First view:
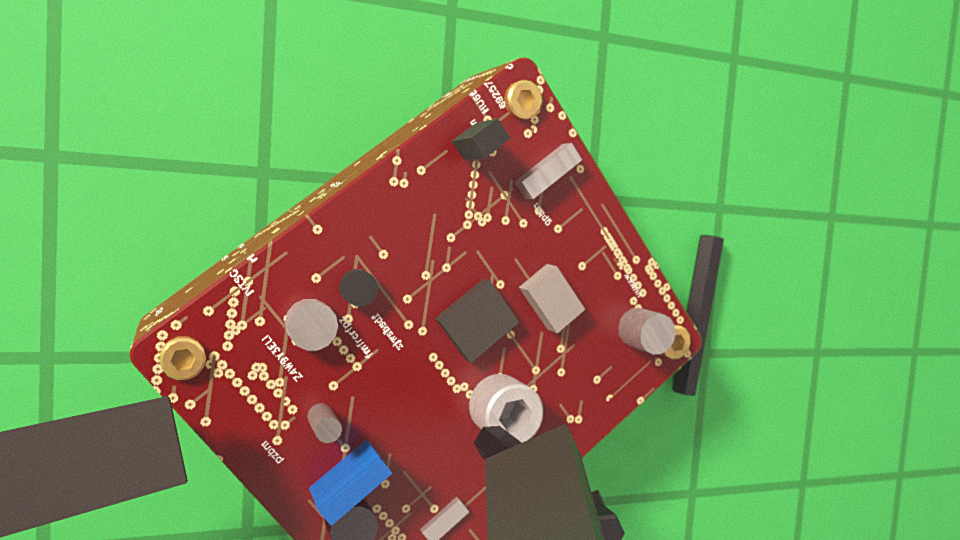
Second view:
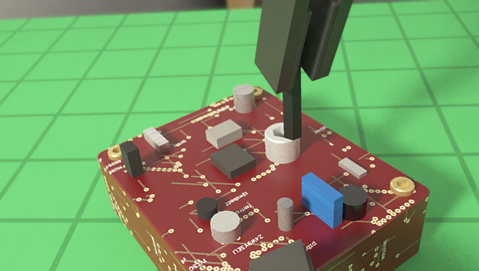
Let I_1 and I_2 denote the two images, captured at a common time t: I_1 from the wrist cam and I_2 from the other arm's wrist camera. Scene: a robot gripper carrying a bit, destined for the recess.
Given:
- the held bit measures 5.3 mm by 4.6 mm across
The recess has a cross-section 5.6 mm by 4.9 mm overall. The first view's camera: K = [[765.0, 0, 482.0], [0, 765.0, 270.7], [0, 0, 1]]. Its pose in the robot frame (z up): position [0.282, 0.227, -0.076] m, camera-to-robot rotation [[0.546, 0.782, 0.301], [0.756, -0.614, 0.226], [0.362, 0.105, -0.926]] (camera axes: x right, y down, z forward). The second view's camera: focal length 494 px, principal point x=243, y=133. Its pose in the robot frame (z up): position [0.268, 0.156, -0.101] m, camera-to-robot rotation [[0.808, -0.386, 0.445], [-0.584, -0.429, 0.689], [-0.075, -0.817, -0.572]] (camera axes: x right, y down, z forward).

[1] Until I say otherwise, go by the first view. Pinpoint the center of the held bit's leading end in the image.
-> x=489, y=440

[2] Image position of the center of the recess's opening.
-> x=515, y=416

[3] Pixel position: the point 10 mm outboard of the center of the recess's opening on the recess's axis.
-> x=544, y=436

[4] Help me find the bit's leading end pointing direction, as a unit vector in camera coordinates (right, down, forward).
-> [-0.36, -0.10, 0.93]

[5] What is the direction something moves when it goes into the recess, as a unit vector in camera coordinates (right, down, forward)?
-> [-0.36, -0.10, 0.93]

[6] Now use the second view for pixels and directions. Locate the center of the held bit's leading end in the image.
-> x=292, y=135

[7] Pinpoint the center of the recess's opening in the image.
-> x=282, y=131

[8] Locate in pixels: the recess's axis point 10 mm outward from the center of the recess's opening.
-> x=280, y=100

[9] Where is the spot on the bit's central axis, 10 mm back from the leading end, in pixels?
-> x=291, y=103

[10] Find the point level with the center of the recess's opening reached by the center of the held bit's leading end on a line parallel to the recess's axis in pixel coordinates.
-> x=292, y=142

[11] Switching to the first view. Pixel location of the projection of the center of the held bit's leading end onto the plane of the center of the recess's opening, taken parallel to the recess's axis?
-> x=484, y=436

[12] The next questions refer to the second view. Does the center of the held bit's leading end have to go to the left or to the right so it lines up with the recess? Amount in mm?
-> 2.8 mm left

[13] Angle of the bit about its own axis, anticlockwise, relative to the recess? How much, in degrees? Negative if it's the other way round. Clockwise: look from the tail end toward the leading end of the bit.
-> -9

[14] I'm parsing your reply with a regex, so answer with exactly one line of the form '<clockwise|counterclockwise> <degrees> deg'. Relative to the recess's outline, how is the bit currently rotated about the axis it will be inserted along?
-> clockwise 9 deg

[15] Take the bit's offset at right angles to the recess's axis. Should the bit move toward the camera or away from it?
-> away

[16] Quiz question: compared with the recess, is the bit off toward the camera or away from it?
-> Toward it

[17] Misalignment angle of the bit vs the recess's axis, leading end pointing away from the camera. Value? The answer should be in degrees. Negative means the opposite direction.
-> 0
